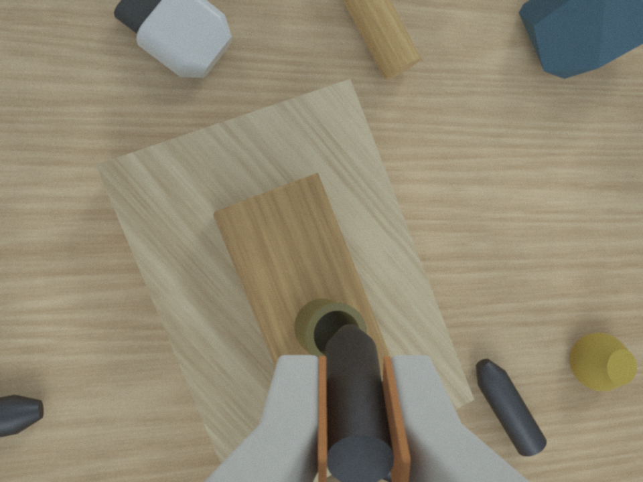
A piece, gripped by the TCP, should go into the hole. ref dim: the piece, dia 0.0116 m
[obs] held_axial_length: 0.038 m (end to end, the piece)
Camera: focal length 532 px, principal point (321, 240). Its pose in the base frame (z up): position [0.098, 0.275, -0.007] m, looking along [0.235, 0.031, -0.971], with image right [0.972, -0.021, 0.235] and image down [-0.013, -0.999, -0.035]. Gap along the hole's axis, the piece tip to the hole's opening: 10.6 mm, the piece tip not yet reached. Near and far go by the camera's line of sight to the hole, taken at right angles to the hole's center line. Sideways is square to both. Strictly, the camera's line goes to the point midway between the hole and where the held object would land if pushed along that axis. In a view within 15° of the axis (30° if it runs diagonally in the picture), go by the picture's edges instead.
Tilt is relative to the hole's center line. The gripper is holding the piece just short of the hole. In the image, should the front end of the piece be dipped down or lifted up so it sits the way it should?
down
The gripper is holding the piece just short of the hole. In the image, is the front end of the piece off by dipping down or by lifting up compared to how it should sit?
up
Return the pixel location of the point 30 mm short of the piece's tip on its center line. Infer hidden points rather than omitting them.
(357, 427)
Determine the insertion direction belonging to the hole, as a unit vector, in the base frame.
[0.00, 0.00, -1.00]
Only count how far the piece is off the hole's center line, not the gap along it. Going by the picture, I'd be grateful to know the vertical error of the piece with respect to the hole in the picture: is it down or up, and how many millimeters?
Up, 1.4 mm
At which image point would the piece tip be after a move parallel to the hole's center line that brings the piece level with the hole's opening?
(337, 328)
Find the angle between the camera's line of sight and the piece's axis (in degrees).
34 degrees
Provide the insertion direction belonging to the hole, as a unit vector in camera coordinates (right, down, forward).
[-0.23, 0.03, 0.97]
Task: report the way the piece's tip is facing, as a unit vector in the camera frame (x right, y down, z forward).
[0.00, -0.41, 0.91]
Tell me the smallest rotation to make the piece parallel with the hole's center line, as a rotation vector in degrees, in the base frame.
[-26, 13, 0]
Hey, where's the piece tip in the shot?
(349, 334)
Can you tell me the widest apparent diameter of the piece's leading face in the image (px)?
24 px
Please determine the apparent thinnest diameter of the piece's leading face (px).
20 px
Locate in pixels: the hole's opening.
(337, 334)
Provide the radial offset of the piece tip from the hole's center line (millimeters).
1.5 mm
